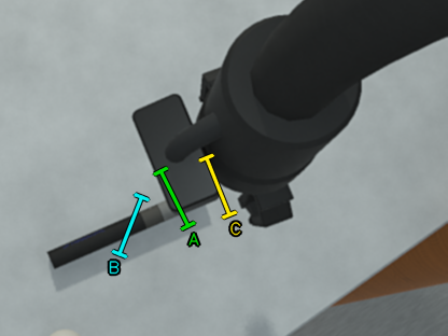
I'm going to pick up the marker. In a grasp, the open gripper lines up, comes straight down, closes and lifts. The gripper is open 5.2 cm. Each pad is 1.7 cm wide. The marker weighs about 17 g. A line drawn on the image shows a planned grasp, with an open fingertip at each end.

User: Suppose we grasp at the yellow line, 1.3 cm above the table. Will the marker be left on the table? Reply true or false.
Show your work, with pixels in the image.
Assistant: Open fingertips: (206, 157) and (229, 214)
Way in: clear.
Between the pads: nothing. They close 0.4 cm to the side of it.
Answer: true
